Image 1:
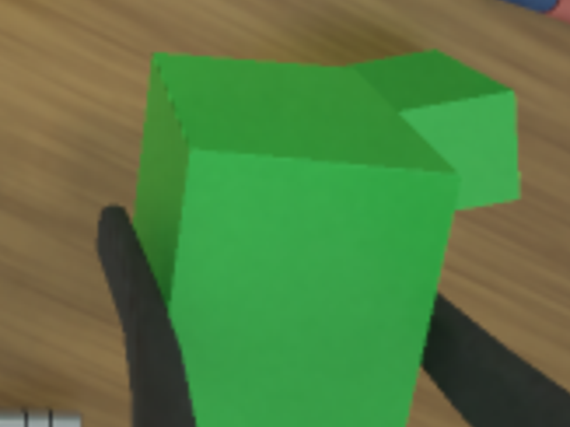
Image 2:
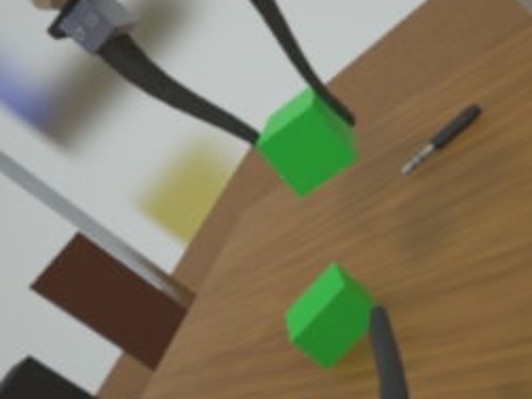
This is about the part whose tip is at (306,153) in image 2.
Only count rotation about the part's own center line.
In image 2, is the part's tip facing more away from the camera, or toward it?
toward

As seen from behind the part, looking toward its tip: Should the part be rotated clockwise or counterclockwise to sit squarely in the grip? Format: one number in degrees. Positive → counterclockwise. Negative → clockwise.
-8

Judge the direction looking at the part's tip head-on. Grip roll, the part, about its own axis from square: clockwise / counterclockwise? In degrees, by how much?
clockwise, 8 degrees

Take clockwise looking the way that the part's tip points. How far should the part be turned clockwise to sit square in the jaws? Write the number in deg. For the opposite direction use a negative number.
+8
